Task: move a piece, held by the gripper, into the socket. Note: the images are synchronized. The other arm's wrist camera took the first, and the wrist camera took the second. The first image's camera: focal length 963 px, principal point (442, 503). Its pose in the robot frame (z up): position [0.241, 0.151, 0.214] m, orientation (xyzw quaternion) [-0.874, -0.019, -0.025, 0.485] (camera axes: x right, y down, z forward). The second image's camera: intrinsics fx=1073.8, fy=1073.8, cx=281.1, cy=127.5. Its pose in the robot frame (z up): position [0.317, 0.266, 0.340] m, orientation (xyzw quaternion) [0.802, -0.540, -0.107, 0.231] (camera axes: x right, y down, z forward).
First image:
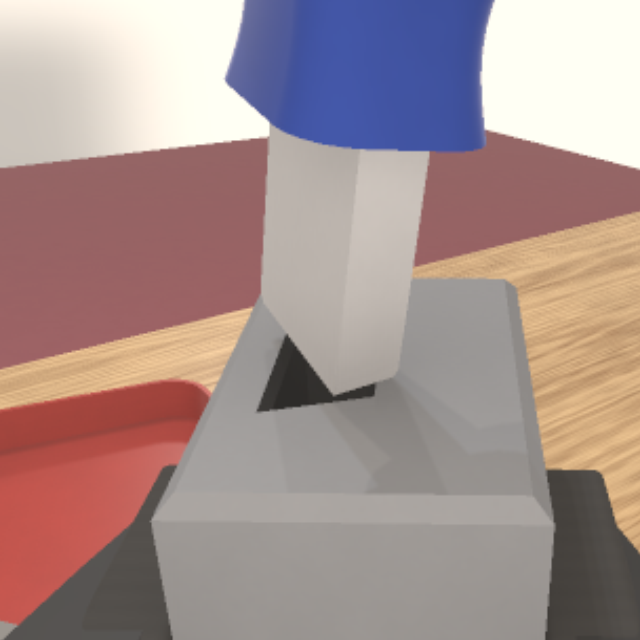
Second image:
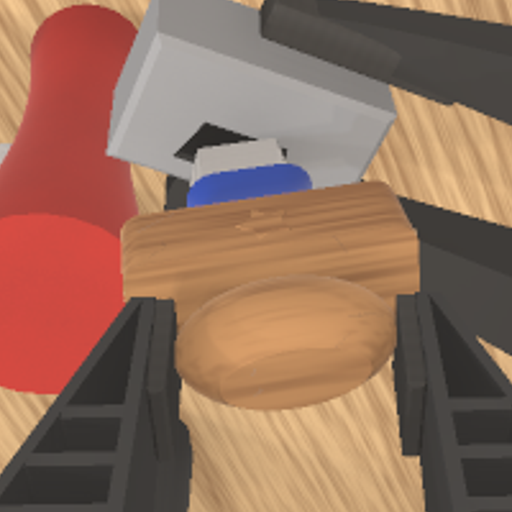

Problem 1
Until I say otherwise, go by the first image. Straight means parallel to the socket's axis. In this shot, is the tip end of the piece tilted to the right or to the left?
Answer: It's tilted to the left.

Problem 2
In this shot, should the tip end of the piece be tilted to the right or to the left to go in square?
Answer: It should be tilted to the right.

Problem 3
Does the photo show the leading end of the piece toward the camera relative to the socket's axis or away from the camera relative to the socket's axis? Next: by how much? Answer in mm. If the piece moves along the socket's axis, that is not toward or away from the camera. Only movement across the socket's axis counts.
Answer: 0.0 mm

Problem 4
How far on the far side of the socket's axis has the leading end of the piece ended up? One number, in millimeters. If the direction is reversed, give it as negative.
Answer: 0.0

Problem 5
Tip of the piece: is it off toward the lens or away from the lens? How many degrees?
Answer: Away from the lens, 3°

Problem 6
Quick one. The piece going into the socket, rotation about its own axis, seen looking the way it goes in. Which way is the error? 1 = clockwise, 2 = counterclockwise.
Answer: 2

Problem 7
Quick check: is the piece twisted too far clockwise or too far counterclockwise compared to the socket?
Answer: counterclockwise
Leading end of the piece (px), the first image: (329, 343)
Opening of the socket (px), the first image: (329, 355)
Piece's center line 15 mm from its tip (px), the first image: (348, 156)
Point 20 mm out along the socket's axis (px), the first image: (313, 94)
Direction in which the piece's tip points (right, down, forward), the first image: [-0.15, 0.81, 0.56]
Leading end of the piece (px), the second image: (237, 158)
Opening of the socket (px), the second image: (237, 155)
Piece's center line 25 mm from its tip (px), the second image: (257, 233)
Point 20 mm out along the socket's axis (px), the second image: (241, 226)
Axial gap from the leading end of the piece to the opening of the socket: 1.1 mm
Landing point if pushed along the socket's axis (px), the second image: (237, 154)
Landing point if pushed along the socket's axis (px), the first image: (330, 355)

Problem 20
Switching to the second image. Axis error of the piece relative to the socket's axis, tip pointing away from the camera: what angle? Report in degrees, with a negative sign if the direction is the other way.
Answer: 7

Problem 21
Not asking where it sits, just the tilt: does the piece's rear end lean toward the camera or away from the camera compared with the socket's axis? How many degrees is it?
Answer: 7° toward
